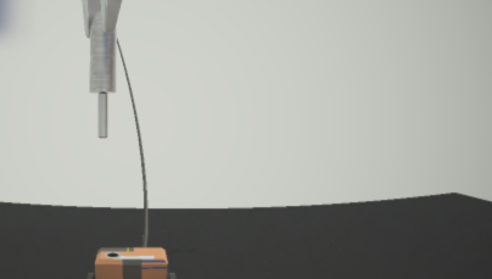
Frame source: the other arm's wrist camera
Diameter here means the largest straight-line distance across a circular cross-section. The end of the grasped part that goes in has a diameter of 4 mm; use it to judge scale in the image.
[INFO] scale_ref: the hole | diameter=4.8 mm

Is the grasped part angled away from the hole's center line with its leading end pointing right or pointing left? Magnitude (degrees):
0°
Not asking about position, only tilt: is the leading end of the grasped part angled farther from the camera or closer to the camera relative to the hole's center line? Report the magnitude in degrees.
2° closer
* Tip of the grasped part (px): (102, 137)
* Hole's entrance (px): (112, 255)
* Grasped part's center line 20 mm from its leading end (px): (103, 87)
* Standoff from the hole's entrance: 48.9 mm
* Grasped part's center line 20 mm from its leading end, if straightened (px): (102, 87)
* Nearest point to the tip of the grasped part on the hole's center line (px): (111, 138)
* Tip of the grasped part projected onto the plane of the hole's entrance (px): (104, 254)
